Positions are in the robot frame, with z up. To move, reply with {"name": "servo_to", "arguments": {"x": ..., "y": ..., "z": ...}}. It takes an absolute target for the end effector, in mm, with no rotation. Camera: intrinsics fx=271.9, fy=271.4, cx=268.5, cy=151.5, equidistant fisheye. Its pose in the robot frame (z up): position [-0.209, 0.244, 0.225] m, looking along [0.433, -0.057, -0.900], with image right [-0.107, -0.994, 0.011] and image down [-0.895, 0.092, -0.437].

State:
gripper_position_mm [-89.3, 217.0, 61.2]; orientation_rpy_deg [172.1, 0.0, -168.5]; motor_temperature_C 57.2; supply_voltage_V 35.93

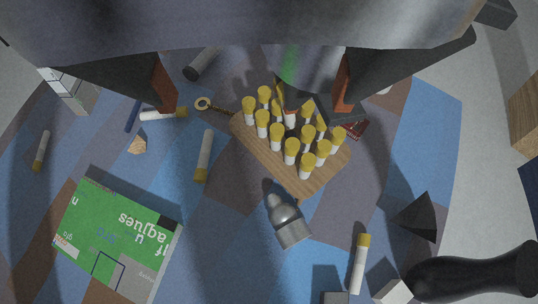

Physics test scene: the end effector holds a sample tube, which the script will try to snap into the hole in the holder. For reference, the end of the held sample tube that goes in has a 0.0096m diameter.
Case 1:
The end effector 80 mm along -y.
{"name": "servo_to", "arguments": {"x": -89.3, "y": 137.0, "z": 61.2}}
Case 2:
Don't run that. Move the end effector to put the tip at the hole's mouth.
{"name": "servo_to", "arguments": {"x": -93.6, "y": 217.3, "z": 51.3}}
